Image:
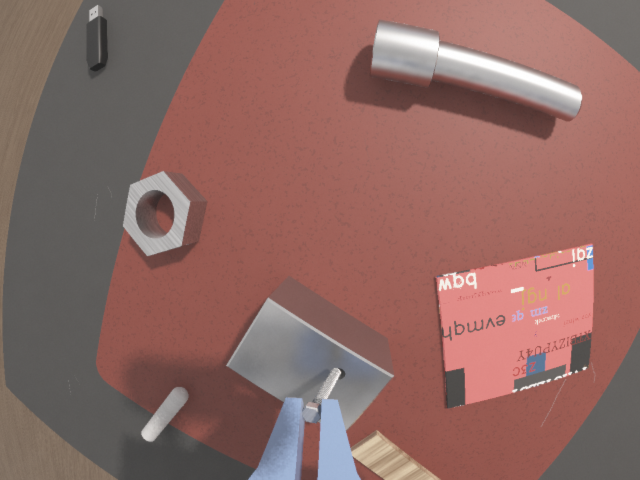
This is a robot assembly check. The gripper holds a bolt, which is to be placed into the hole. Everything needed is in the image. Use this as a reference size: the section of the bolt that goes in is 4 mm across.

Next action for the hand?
Swing the bolt's back end 10.6° right, pivoting on its tip. Move the bolt 1.2 mm right and 4.7 mm away from the camera. Then guide it straight in.
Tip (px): [336, 372]
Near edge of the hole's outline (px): [339, 368]
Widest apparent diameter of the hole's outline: 13 px
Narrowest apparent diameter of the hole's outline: 11 px
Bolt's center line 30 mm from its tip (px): [311, 413]
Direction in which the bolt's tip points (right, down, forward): [0.28, -0.11, 0.95]
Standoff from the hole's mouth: 7.5 mm
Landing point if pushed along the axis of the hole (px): [337, 363]
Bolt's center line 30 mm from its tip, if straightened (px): [329, 416]
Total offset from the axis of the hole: 4.9 mm
